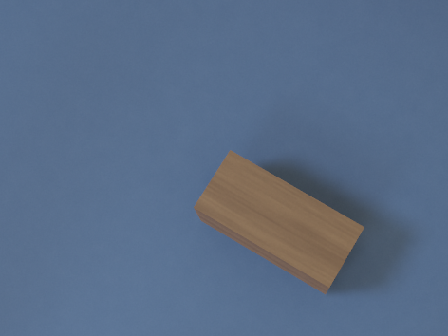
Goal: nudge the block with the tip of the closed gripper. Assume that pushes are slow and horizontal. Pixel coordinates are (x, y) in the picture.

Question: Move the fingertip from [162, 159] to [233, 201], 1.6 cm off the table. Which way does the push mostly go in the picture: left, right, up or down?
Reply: right

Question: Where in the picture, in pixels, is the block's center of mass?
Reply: [278, 223]

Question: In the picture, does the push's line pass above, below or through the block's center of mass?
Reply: Through it

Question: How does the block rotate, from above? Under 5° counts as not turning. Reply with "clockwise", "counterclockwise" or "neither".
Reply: neither
